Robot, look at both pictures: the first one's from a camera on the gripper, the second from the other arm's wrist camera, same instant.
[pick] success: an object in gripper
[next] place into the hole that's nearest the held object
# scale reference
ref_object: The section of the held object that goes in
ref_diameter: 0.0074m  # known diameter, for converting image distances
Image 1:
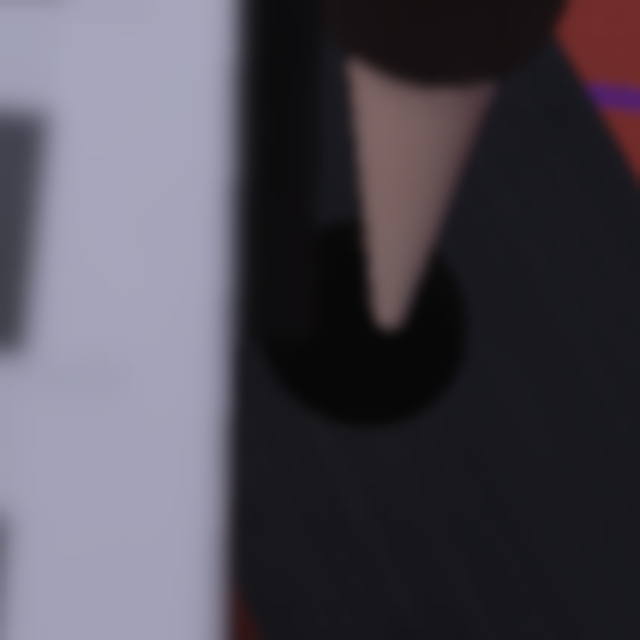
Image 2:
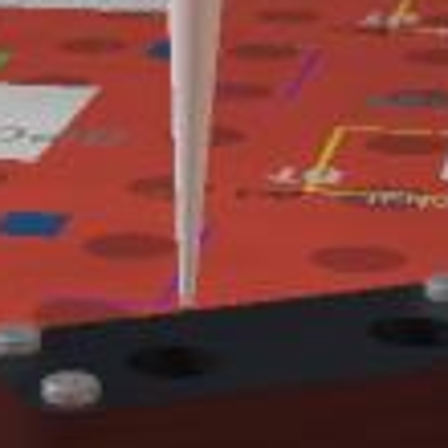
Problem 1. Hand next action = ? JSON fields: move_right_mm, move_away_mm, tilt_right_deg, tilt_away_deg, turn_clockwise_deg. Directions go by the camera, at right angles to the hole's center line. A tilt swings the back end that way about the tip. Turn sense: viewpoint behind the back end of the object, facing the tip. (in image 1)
{"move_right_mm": -1.3, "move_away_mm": 1.1, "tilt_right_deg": 0, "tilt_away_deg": 0, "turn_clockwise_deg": 0}
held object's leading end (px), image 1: (390, 312)
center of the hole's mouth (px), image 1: (363, 321)
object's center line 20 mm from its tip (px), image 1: (406, 192)
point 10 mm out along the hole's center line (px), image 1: (369, 268)
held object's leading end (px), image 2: (187, 304)
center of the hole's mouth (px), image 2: (173, 361)
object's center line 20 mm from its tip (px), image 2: (191, 133)
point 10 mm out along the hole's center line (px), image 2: (175, 278)
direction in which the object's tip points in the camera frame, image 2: [0.04, 0.92, 0.38]
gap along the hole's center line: 7 mm
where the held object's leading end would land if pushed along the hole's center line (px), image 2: (185, 358)
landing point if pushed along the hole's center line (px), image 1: (385, 346)
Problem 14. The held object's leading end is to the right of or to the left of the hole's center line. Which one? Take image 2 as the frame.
right
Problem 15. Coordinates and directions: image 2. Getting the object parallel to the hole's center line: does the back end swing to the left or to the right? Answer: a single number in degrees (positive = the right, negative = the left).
0.2
